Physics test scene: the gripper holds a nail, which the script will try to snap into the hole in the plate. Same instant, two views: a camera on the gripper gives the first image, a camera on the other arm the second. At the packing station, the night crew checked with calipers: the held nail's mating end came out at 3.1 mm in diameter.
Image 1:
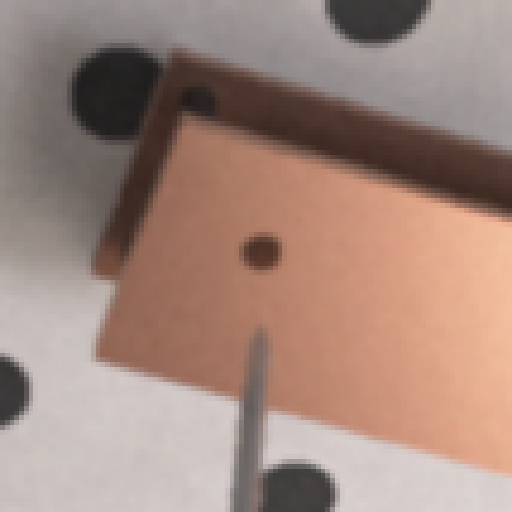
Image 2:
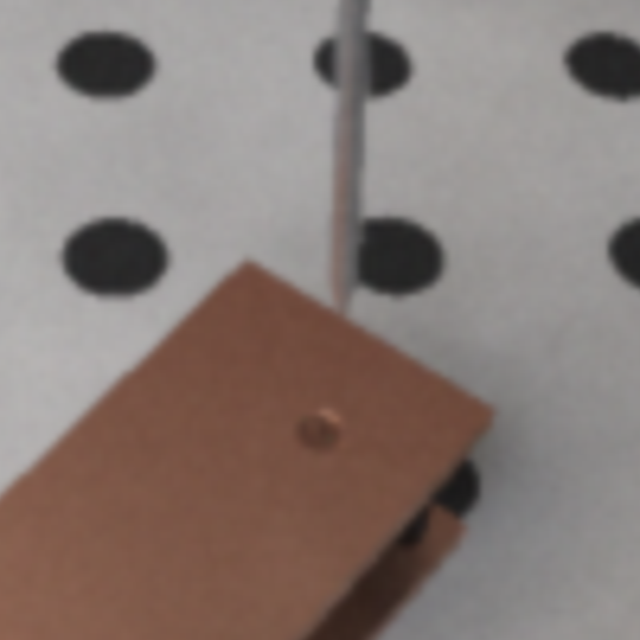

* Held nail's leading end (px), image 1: [261, 325]
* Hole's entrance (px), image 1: [261, 252]
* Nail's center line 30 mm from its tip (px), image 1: [245, 498]
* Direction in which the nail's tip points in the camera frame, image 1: [0.15, -0.59, 0.79]
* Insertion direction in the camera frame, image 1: [0.00, -0.50, 0.86]
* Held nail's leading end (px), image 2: [341, 316]
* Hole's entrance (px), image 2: [320, 431]
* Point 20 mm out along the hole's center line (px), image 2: [337, 317]
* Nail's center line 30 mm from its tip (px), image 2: [351, 83]
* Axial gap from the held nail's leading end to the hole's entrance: 18.3 mm
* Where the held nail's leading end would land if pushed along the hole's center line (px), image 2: [326, 419]
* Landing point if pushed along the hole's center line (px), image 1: [247, 252]
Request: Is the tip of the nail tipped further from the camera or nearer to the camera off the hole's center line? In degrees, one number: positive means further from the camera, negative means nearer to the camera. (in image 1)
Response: -4
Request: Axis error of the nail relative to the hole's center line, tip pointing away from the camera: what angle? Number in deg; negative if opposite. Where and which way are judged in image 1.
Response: -4
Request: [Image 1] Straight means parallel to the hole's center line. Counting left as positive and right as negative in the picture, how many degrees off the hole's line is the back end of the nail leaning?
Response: 10°
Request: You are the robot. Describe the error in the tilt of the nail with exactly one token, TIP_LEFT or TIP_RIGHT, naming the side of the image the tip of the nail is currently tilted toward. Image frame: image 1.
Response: TIP_RIGHT
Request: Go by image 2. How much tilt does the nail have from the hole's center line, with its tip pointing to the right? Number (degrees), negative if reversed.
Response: 4
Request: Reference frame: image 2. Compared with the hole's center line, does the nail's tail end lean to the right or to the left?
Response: Left
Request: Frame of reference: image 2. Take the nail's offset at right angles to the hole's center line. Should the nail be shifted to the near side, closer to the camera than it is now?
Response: Yes
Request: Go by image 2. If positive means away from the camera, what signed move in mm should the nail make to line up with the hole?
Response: -1.8 mm
